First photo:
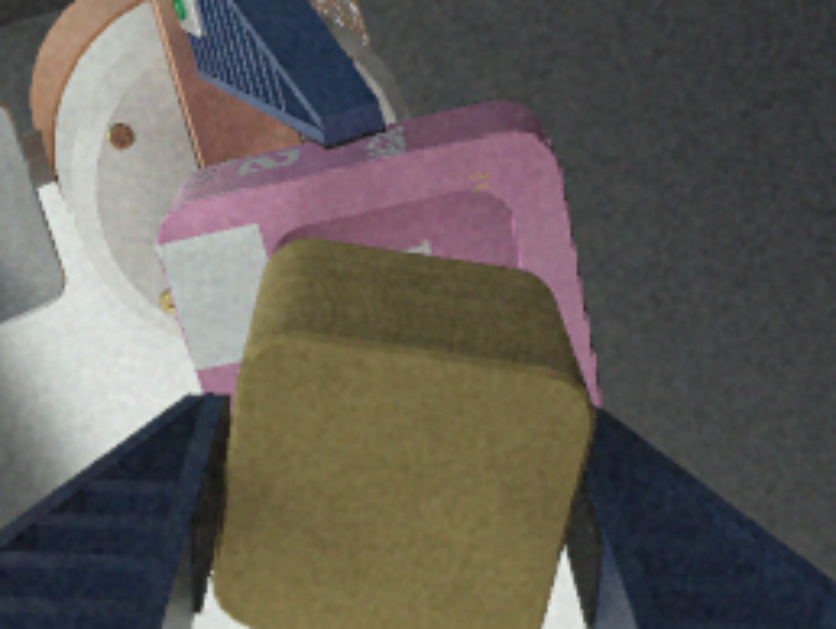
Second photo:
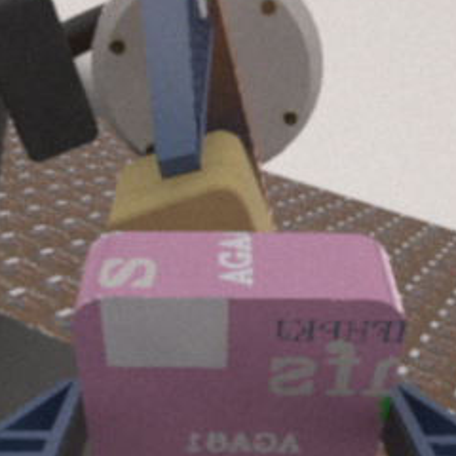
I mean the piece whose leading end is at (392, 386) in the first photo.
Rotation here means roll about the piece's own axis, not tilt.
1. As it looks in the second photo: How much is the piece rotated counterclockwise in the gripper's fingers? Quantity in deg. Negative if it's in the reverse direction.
7
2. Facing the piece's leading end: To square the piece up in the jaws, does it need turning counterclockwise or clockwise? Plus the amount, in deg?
clockwise, 7°
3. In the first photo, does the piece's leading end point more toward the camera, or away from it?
away
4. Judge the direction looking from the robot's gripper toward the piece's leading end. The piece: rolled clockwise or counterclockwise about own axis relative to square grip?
clockwise
